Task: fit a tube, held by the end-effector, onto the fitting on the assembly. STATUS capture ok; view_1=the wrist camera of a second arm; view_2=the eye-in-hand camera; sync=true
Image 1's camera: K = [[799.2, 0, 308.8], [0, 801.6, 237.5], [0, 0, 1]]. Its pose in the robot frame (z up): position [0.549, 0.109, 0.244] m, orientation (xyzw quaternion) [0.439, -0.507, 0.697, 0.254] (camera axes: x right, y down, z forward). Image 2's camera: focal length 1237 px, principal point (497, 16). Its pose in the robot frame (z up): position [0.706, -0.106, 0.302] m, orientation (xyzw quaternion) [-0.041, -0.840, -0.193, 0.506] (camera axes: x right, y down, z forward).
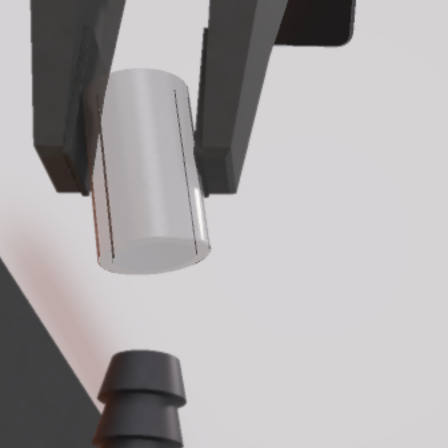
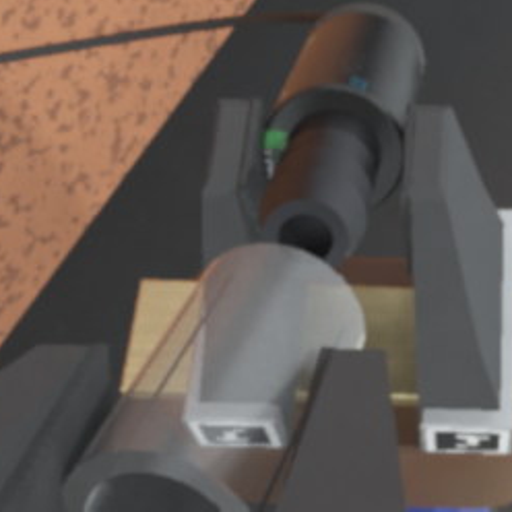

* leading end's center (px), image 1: (155, 257)
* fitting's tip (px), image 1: (146, 360)
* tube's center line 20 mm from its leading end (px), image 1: (143, 155)
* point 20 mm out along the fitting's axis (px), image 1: (156, 251)
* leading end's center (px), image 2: (281, 315)
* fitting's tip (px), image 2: (305, 239)
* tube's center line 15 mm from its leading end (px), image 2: (232, 405)
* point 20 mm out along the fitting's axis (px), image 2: (279, 320)
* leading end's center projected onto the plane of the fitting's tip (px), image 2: (305, 240)
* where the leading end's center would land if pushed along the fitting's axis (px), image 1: (145, 360)
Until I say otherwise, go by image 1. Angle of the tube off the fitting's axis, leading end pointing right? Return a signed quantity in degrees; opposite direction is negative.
11
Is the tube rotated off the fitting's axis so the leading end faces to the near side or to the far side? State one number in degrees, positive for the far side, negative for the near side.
6
